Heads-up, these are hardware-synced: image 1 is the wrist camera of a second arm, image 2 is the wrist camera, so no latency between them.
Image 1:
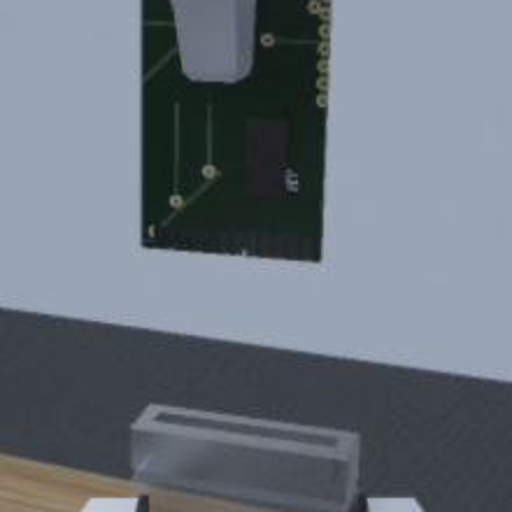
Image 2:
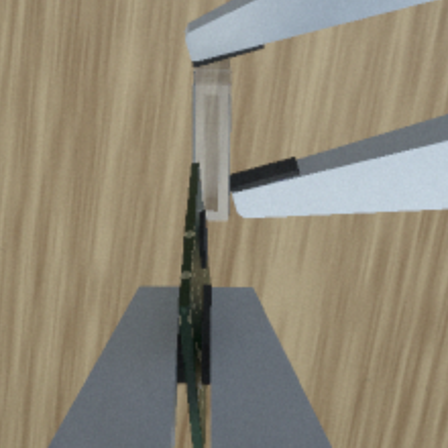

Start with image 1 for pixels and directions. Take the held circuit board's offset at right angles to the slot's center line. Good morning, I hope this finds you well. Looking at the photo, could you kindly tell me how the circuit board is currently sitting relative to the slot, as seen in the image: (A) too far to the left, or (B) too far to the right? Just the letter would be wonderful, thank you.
A
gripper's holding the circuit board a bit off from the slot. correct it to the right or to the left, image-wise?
to the right
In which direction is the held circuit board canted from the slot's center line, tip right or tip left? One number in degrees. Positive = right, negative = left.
-0.9
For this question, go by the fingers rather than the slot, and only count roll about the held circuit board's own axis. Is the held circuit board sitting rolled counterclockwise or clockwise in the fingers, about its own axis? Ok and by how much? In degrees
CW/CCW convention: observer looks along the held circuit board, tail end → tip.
5.2° counterclockwise
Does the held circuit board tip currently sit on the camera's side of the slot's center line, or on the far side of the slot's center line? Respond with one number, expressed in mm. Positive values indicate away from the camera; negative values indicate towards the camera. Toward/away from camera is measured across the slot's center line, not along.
3
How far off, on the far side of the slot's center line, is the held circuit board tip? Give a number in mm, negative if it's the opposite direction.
3
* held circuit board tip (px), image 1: (230, 254)
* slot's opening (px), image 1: (244, 429)
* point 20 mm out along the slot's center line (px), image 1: (245, 301)
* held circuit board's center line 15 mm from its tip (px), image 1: (232, 152)
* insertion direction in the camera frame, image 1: [-0.01, 0.97, 0.24]
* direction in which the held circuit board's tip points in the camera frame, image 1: [-0.03, 0.97, 0.23]
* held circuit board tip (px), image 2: (201, 224)
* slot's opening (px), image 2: (211, 153)
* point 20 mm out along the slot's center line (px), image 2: (210, 196)
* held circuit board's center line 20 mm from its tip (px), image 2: (197, 279)
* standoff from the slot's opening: 26 mm
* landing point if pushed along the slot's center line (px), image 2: (203, 165)
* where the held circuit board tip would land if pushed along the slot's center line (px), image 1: (230, 421)
